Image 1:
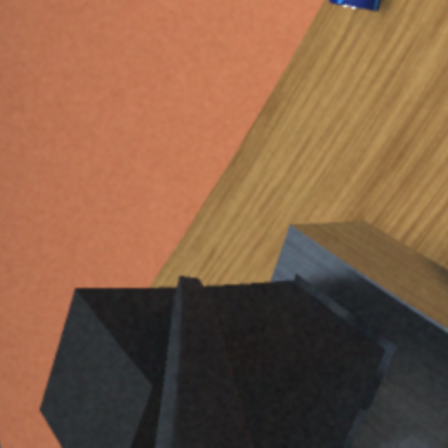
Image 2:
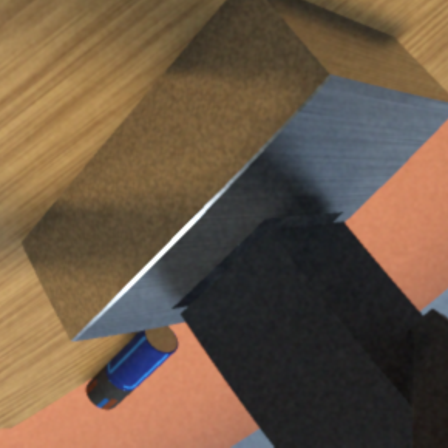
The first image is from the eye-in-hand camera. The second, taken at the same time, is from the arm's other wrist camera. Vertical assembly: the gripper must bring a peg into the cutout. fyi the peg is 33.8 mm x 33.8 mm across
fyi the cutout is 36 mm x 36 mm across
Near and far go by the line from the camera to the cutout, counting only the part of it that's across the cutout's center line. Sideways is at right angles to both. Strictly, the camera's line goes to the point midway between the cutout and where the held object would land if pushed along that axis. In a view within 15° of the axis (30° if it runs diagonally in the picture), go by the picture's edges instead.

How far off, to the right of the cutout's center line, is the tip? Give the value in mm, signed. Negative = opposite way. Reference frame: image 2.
-0.2
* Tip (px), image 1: [312, 372]
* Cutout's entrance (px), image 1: [318, 370]
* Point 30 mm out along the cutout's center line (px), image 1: [213, 387]
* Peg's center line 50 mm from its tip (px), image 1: [122, 398]
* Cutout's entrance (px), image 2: [261, 260]
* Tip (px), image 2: [265, 267]
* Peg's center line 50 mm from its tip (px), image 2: [393, 429]
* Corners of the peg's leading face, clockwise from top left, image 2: [179, 313], [269, 229], [343, 221], [261, 297]
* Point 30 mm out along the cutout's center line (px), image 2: [334, 356]
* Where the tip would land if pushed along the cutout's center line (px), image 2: [260, 260]
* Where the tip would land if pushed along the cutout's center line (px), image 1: [319, 371]
